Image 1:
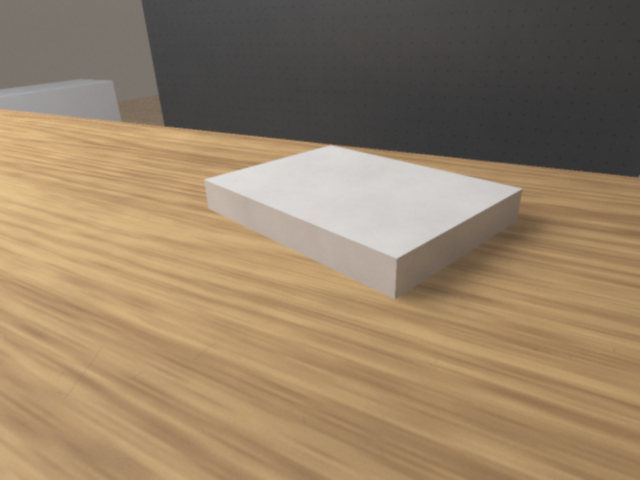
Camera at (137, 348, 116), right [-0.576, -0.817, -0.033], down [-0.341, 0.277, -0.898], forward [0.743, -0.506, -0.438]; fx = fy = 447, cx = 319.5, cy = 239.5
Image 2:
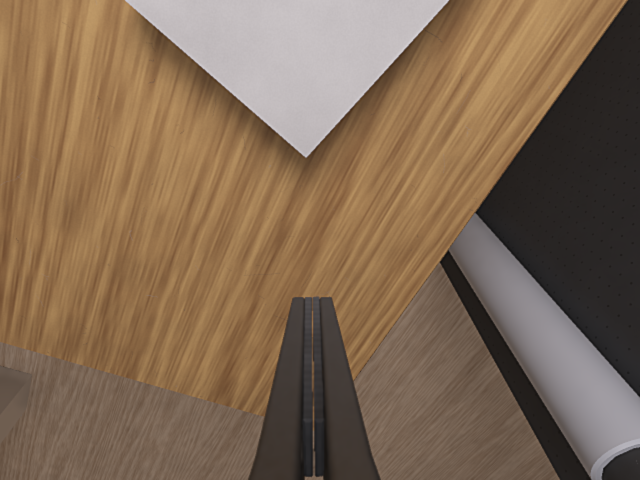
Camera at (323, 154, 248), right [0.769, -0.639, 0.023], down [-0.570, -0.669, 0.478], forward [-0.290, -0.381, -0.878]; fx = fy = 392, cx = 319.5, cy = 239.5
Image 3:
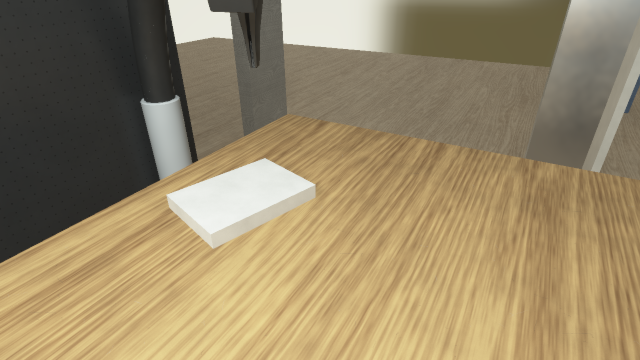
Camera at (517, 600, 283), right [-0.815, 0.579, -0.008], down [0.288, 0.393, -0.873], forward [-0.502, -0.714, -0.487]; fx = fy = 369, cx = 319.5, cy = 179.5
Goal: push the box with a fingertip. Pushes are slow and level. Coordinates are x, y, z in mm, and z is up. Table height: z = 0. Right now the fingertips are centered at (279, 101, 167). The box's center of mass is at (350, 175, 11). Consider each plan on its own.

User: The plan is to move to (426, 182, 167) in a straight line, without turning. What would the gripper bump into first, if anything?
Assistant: Nothing

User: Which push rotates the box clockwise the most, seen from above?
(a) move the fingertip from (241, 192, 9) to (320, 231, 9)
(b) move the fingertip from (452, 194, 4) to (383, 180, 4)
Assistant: (a)

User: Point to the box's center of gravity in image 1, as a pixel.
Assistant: (353, 199)

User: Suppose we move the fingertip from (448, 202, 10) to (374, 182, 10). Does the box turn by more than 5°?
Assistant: No.

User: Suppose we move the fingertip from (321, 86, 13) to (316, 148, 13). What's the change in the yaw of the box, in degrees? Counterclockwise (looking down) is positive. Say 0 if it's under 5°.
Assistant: -18

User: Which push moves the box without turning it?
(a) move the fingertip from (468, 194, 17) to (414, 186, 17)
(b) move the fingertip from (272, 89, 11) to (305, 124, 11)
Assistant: (a)

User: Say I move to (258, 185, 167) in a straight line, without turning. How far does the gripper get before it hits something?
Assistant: All the way

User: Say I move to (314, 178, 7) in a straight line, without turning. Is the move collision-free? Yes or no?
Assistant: No

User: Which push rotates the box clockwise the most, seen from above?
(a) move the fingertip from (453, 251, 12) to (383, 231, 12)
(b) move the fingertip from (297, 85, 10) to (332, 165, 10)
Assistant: (b)

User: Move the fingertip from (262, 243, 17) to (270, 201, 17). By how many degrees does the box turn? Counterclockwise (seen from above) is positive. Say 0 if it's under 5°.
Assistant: 14

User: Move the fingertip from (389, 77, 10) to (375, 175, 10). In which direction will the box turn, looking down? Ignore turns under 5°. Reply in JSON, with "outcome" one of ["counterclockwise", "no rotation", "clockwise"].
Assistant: {"outcome": "counterclockwise"}

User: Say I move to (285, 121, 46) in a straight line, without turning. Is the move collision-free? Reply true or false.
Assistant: true

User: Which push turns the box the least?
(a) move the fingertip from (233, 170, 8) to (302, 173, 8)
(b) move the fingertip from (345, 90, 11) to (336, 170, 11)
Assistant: (a)
